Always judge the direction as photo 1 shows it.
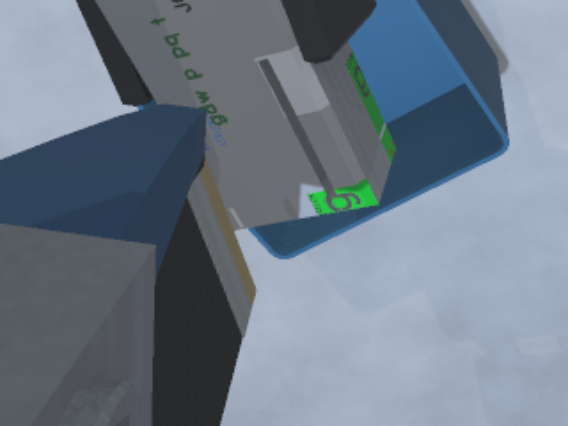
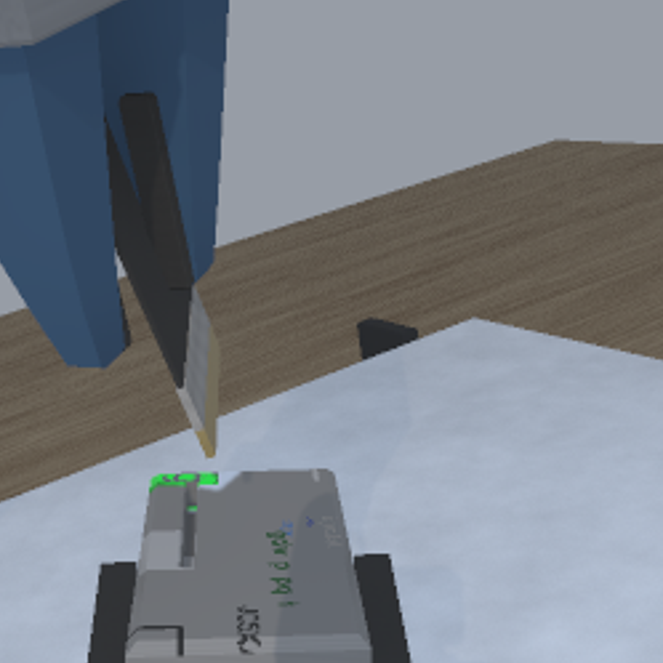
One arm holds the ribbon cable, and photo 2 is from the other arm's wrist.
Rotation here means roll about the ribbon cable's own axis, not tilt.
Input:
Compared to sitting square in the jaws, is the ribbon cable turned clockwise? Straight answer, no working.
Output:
No
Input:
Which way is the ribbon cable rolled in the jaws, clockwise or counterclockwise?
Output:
Counterclockwise
